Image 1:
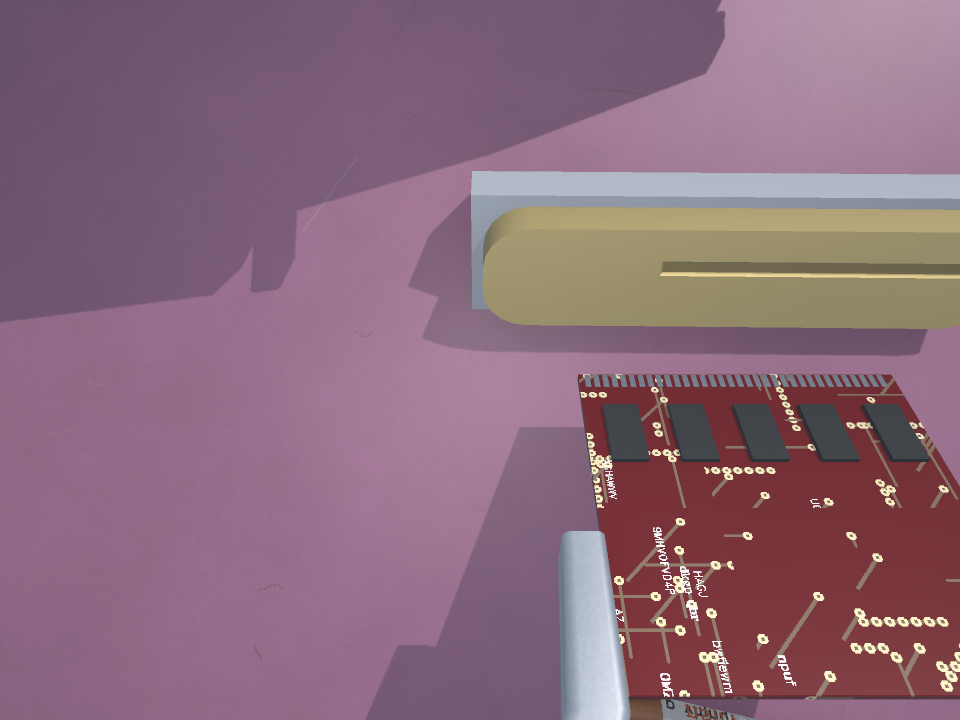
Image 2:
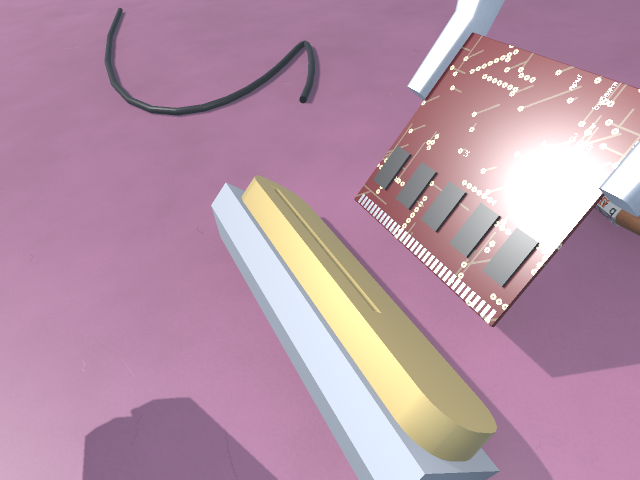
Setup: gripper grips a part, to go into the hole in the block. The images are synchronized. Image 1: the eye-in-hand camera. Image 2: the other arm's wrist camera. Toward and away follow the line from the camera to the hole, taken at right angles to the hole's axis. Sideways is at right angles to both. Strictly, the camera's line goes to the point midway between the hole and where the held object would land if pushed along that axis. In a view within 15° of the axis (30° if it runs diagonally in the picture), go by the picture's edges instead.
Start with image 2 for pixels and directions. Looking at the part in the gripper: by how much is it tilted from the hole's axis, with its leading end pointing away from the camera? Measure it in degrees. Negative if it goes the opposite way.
-1
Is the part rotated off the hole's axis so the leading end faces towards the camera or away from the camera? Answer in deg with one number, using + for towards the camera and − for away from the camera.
1
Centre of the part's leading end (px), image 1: [733, 376]
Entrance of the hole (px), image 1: [826, 270]
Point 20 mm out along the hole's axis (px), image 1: [861, 329]
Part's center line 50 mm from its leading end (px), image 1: [810, 581]
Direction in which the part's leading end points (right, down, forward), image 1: [0.00, -0.70, 0.71]
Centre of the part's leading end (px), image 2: [412, 253]
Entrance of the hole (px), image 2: [316, 238]
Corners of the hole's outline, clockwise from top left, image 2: [272, 186], [277, 188], [377, 310], [371, 308]
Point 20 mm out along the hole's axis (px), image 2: [352, 188]
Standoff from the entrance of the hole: 14.4 mm
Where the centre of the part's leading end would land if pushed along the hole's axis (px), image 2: [385, 288]
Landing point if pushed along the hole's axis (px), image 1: [718, 334]
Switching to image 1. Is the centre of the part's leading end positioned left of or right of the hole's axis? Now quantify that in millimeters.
Left, 26.7 mm
